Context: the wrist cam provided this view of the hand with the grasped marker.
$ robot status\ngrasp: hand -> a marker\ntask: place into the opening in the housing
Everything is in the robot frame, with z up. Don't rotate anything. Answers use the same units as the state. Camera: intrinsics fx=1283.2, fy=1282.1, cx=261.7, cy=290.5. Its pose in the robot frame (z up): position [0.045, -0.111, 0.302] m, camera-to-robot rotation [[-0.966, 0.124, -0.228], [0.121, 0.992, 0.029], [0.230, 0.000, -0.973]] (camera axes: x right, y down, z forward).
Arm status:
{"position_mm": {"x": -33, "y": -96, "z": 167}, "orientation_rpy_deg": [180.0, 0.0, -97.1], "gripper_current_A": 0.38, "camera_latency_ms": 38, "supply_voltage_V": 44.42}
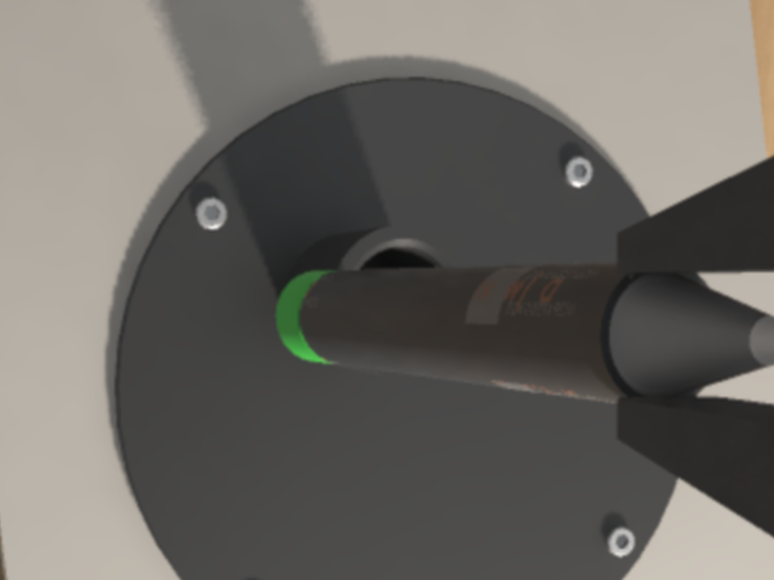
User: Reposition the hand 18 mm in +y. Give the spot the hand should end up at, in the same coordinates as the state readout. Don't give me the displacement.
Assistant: {"x": -33, "y": -78, "z": 167}
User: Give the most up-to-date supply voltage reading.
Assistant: 44.42 V
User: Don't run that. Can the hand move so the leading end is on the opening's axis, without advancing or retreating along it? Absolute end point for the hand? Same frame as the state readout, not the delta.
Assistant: {"x": -52, "y": -96, "z": 167}
